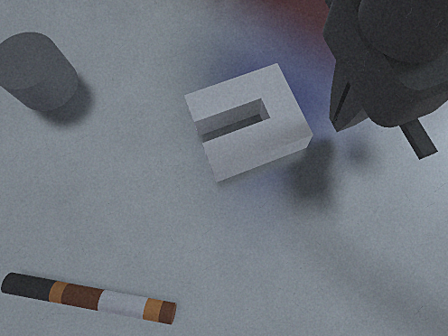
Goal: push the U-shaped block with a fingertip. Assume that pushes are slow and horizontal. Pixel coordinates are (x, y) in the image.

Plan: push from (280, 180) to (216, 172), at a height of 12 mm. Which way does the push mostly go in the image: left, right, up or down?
left

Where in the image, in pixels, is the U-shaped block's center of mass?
(250, 121)

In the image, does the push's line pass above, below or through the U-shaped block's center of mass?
Below it

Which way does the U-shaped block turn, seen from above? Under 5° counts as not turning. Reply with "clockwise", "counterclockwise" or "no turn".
clockwise
